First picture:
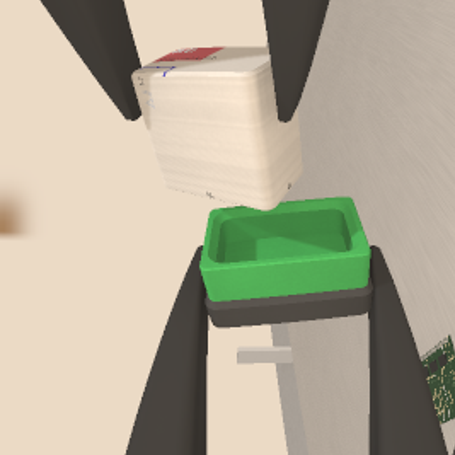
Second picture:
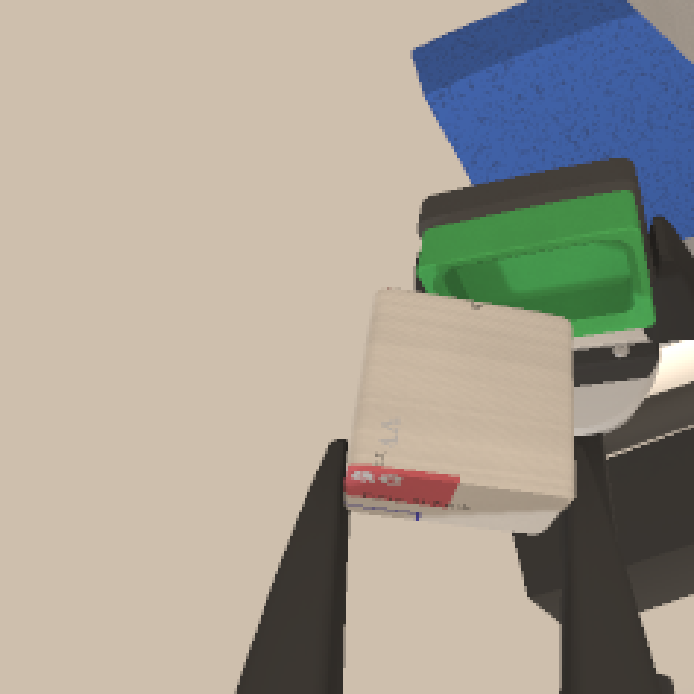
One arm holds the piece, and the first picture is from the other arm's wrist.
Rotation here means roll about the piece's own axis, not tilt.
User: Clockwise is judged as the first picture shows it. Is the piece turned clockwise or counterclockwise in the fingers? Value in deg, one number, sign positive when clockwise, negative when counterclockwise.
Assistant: 12
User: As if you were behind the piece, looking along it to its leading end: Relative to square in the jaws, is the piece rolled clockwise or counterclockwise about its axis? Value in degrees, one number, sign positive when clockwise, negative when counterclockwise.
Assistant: 12
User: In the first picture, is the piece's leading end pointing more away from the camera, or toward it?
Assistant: Away
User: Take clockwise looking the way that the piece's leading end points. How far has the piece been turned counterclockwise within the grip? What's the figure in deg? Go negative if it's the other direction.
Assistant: -12
